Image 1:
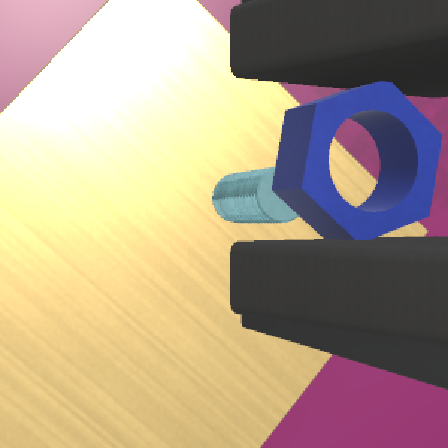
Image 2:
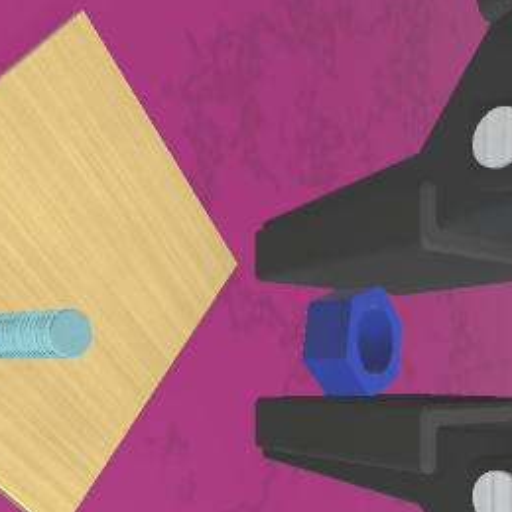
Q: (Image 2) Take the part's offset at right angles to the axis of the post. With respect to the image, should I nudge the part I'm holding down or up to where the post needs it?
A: up
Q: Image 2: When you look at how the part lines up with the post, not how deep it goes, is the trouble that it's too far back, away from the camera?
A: Yes
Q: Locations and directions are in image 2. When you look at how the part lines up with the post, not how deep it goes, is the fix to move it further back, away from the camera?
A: No
